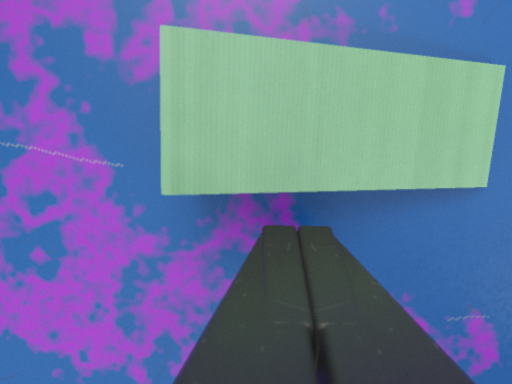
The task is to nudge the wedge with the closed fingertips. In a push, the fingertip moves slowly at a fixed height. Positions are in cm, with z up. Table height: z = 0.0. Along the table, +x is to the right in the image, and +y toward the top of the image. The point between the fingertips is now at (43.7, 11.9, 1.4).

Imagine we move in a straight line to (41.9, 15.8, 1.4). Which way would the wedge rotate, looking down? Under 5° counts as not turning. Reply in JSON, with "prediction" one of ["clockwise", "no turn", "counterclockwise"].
{"prediction": "clockwise"}

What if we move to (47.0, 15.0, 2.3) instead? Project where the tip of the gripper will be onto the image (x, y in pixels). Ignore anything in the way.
(441, 130)

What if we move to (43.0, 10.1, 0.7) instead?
(266, 294)

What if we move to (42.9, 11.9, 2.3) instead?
(263, 257)
